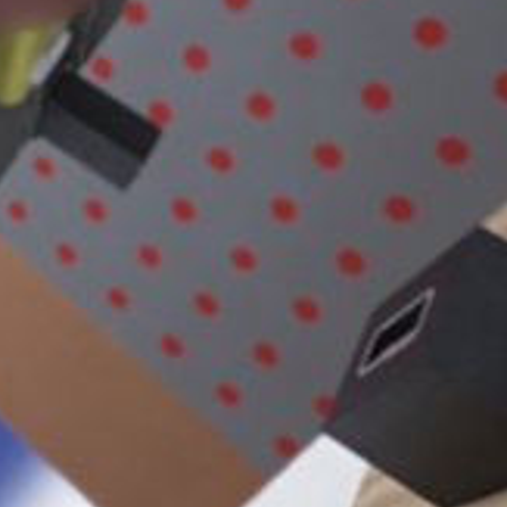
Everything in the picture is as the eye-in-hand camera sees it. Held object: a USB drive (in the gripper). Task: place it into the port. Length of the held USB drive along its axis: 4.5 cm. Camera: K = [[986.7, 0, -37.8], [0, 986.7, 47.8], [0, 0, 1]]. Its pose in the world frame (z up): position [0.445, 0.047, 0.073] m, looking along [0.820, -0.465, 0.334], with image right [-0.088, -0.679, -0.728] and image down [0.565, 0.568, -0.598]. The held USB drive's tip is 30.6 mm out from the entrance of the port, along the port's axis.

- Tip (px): [144, 163]
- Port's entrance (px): [394, 333]
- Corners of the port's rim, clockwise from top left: [377, 333], [431, 292], [415, 333], [360, 372]
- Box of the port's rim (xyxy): [360, 292, 431, 372]
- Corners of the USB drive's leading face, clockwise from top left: [165, 129], [146, 164], [125, 194], [142, 162]
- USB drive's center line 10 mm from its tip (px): [67, 112]
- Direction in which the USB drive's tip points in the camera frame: [0.81, 0.54, -0.24]
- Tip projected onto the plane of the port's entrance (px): [409, 323]
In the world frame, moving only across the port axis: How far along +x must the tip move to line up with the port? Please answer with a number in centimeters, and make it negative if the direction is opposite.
0.33
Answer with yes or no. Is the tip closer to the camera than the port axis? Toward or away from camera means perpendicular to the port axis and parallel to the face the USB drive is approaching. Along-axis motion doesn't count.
Yes
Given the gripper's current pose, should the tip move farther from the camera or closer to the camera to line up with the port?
Farther
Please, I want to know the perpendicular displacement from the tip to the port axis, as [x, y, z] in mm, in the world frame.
[3.3, -0.1, 0.0]
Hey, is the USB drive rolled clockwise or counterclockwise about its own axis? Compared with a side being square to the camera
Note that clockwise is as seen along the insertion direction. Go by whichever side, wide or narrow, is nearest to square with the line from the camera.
Counterclockwise
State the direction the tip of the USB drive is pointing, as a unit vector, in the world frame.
[0.03, -0.13, -0.99]
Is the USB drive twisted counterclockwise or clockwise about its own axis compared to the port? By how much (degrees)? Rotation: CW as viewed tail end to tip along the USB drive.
11.4° clockwise
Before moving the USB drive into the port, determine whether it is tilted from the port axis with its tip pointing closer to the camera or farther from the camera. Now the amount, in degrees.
0.9° farther
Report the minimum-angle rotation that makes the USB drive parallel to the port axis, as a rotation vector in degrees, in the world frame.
[-2, 2, 0]
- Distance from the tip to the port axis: 0.33 cm
